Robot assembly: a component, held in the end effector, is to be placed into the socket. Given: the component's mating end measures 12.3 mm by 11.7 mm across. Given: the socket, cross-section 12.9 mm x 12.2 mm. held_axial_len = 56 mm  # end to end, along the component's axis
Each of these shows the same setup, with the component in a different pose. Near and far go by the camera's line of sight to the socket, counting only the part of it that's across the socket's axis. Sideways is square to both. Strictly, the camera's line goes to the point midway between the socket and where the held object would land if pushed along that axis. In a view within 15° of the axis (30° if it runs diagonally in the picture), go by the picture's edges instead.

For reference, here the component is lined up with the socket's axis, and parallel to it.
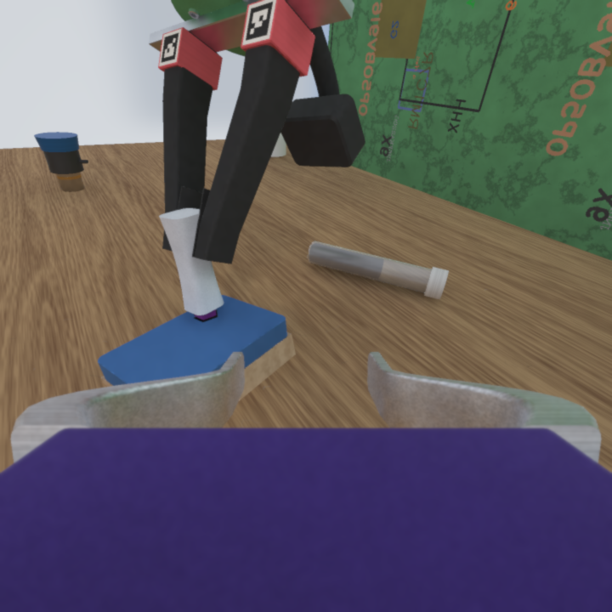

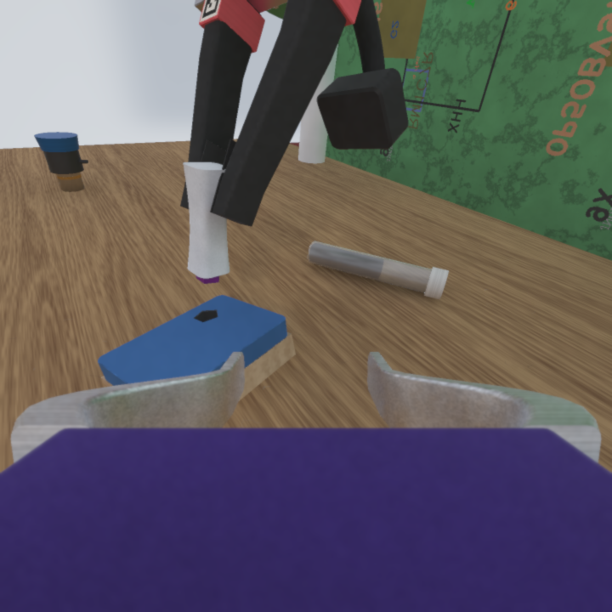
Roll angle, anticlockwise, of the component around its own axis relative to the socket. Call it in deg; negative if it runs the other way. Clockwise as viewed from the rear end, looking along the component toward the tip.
-6
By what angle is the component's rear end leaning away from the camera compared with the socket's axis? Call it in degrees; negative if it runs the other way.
-4
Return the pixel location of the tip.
(208, 279)
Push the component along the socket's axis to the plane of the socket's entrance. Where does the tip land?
(217, 315)

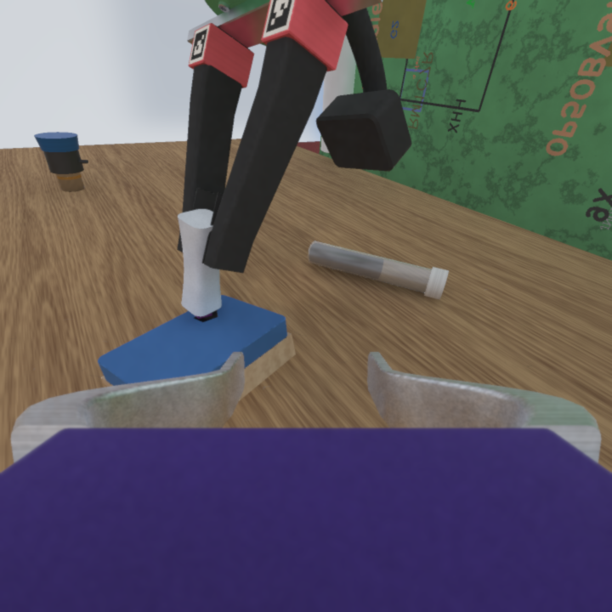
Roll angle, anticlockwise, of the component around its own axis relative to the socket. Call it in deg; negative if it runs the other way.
-1
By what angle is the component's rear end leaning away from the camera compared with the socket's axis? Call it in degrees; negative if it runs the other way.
-13
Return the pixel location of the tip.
(201, 311)
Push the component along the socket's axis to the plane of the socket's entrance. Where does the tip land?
(202, 314)

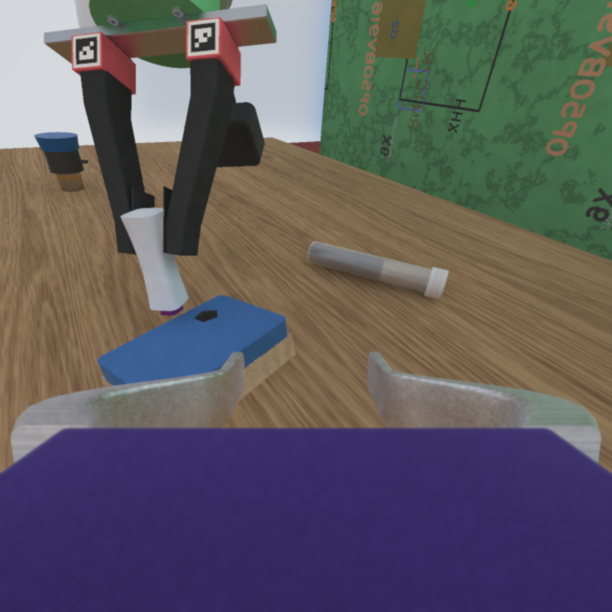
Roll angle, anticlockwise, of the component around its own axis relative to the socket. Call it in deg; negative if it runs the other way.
27
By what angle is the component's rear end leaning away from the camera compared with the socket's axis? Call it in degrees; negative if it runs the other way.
-1
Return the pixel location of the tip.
(172, 311)
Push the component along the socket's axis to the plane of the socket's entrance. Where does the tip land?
(172, 313)
